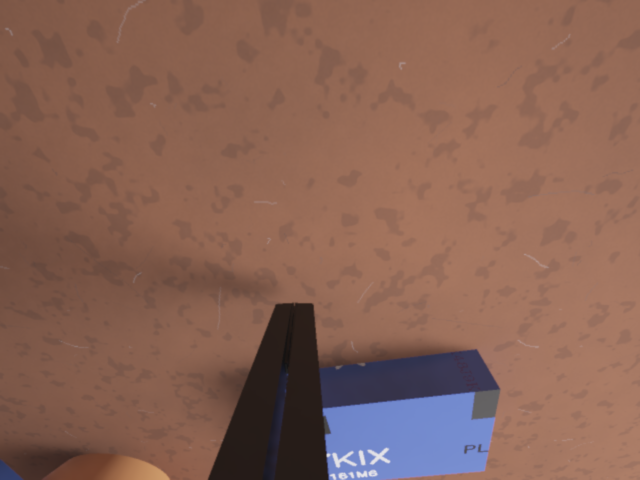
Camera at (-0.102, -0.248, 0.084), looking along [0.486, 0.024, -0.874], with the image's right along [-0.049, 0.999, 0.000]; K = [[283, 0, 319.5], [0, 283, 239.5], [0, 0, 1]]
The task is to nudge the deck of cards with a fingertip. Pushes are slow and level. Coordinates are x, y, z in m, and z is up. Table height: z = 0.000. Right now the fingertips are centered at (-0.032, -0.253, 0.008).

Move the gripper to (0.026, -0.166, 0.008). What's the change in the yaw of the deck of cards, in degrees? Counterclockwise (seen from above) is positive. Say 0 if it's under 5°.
-32

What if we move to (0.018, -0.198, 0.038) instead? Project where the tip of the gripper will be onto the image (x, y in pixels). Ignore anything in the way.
(443, 478)
